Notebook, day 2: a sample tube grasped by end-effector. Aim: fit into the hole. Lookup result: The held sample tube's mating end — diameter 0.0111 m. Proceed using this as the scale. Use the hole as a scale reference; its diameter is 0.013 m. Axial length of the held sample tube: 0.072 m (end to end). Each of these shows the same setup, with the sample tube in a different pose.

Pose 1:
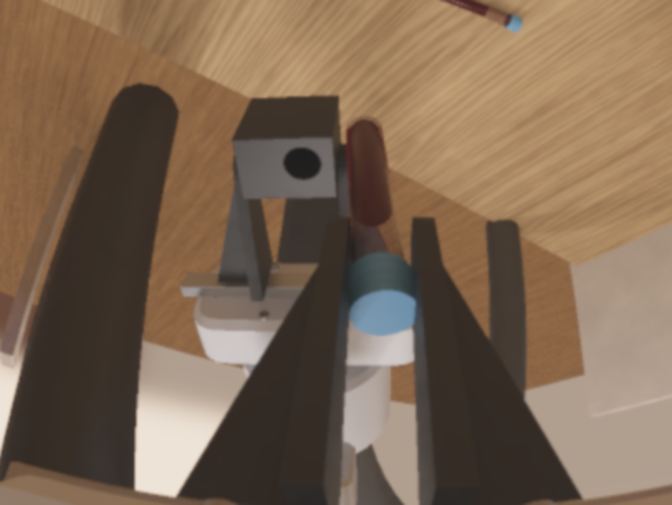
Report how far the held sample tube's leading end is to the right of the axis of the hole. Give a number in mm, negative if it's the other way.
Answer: +18.0
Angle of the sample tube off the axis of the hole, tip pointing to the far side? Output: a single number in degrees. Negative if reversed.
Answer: 0
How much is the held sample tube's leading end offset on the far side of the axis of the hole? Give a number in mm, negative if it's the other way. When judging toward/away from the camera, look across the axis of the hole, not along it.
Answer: -19.9
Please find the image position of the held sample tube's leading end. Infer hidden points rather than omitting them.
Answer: (364, 130)

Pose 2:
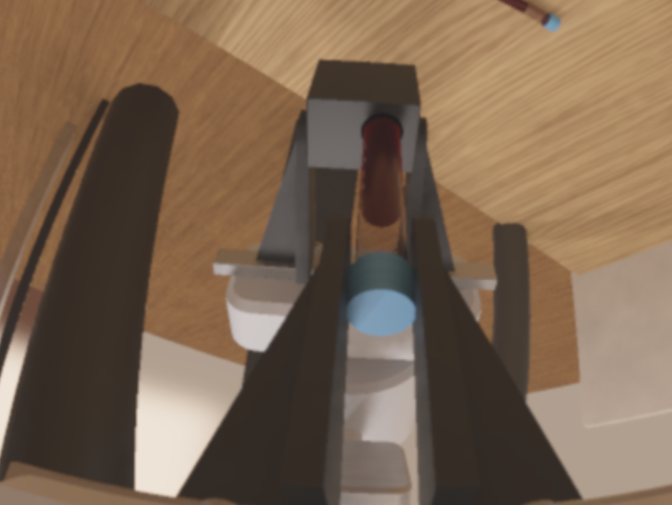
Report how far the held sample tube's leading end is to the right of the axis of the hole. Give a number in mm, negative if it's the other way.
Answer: 0.0
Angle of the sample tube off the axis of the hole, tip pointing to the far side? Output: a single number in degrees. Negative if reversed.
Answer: 0
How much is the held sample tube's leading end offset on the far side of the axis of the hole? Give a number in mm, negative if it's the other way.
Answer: 0.0
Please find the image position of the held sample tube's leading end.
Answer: (382, 132)
